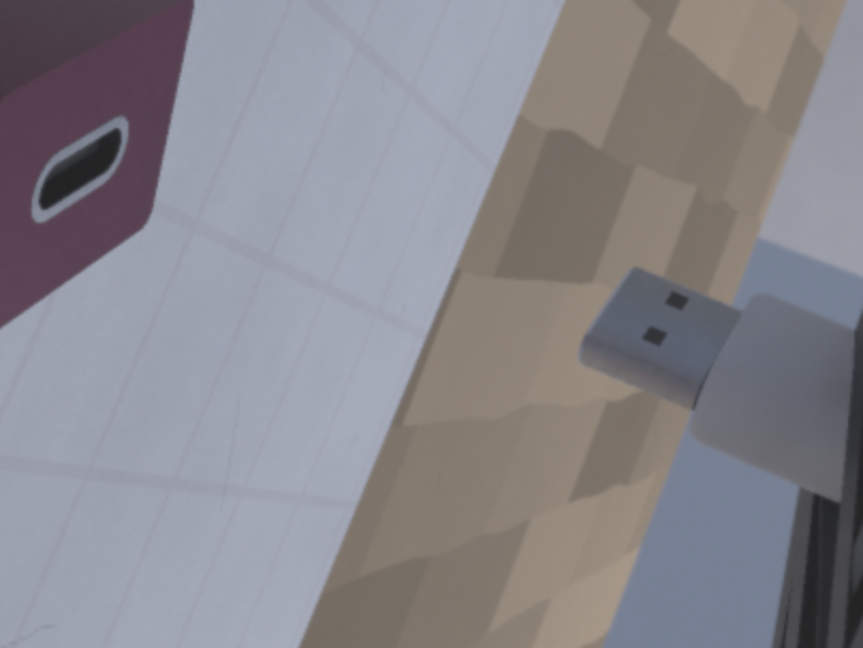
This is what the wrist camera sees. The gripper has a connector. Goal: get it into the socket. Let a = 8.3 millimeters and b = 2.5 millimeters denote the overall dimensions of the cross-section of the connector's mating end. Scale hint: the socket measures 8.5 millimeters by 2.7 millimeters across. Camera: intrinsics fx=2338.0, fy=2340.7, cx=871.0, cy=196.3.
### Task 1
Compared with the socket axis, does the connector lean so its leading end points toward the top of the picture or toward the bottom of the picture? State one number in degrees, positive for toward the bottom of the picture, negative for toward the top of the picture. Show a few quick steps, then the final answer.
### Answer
Leading end at [604, 312]
10 mm back along its center line: [773, 383]
If it were straight, that would be at [775, 377]
The difference has a component of 6.0 px toward the bottom of the picture
At about 18.57 px/mm, that's 6.0 / 18.57 = 0.3 mm
Its back end leans asin(0.3 / 10) = 2° that way, so its leading end points toward the top of the picture
Answer: -2

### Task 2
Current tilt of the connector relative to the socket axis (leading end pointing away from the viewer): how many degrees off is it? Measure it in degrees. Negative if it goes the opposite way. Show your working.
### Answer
Leading end at [604, 312]
10 mm back along its center line: [773, 383]
If it were straight, that would be at [775, 377]
The difference has a component of 0.3 px away from the viewer
At about 1.66 px/mm, that's 0.3 / 1.66 = 0.2 mm
Its back end leans asin(0.2 / 10) = 1° that way, so its leading end points toward the viewer
Answer: -1

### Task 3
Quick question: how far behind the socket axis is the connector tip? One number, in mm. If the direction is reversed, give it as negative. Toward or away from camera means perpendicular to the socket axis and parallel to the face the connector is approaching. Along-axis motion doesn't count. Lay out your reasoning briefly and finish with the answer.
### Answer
Leading end at [604, 312], socket at [80, 168]
Gap along the axis ≈ 28.5 mm
Pushed straight in, it lands at [127, 130]
Its miss has a component of 29.0 px away from the viewer
Scale that way ≈ 7.16 px/mm
Offset = 29.0 / 7.16 = 4.1 mm
Answer: 4.1

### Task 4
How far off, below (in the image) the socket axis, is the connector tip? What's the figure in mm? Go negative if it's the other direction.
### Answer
-2.8

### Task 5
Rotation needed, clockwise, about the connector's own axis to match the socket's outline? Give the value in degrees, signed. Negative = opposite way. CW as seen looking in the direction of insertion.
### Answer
10

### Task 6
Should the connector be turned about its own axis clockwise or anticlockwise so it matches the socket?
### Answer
clockwise
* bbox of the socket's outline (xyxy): [37, 128, 121, 209]
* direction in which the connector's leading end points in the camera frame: [-0.92, -0.38, 0.06]
